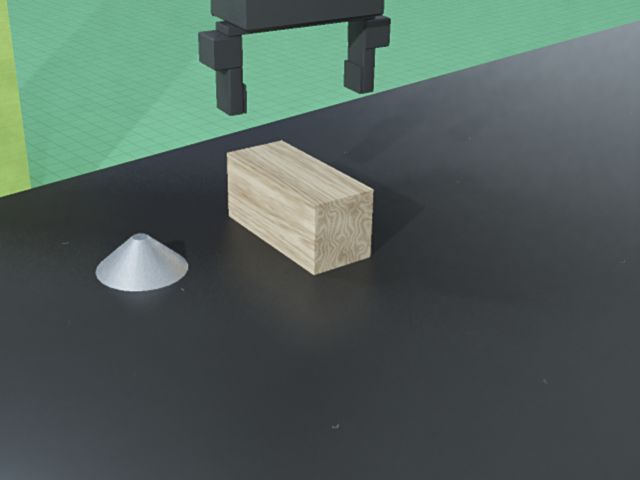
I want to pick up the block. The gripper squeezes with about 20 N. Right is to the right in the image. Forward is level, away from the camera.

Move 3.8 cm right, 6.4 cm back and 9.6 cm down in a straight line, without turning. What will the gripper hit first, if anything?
Nothing
